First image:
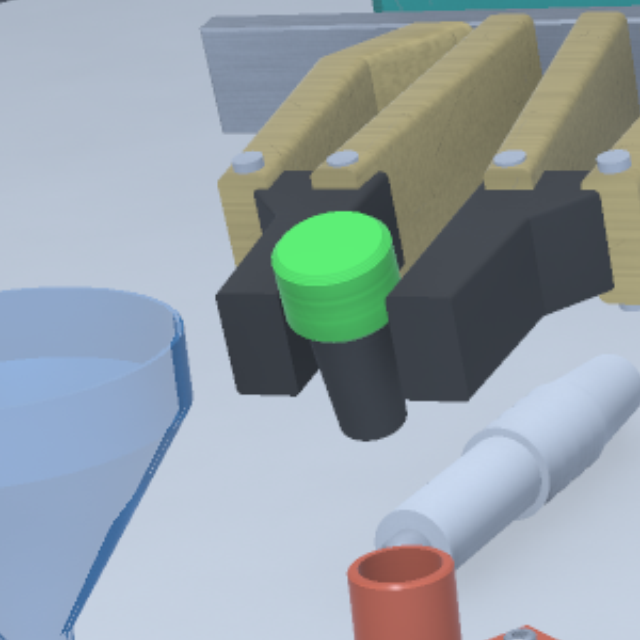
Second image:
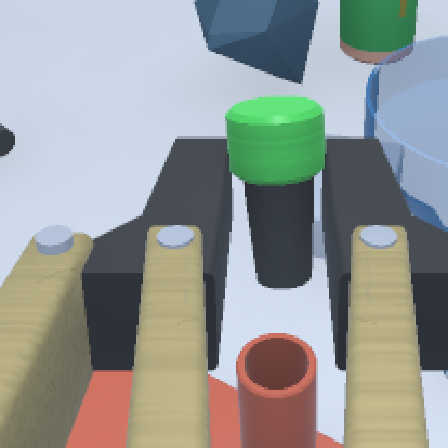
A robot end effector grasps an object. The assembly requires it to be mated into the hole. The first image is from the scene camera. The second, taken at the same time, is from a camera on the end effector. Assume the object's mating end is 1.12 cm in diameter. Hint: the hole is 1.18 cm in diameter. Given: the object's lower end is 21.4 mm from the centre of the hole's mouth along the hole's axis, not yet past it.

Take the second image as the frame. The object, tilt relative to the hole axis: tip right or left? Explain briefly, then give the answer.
Tip at [284, 276]
20 mm back along its center line: [277, 162]
If it were straight, that would be at [282, 181]
The difference has a component of 4.4 px left
At about 6.32 px/mm, that's 4.4 / 6.32 = 0.7 mm
Its rear end leans asin(0.7 / 20) = 2° that way, so its tip points right
Final answer: Right
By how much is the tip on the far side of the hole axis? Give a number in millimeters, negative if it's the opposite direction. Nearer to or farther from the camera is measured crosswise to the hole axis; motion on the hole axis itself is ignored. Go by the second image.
0.0
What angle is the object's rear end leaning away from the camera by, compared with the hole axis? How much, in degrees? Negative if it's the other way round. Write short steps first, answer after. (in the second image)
If it were straight, the object would be seen about 46° from end-on
It's seen about 65° from end-on
Its rear end leans 65 - 46 = 19° farther from the camera, so its tip points closer to the camera
Final answer: 19
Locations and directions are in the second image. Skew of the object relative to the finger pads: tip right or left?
Right
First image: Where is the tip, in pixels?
[373, 419]
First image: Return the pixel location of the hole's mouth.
[400, 565]
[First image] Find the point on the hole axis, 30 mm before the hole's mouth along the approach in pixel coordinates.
[378, 359]
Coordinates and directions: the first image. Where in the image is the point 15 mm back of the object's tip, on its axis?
[351, 331]
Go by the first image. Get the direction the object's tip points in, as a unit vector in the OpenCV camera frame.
[0.18, 0.76, 0.63]
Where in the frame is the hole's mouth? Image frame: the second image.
[276, 362]
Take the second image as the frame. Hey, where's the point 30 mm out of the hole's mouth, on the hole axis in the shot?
[272, 237]
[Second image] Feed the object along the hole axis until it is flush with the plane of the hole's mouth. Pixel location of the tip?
[285, 362]
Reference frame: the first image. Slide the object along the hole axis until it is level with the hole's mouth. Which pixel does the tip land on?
[389, 564]
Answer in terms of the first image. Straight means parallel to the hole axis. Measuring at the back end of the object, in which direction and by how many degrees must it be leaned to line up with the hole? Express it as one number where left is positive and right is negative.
-6°
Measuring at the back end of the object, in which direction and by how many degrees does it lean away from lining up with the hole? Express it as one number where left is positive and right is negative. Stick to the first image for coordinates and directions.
+6°
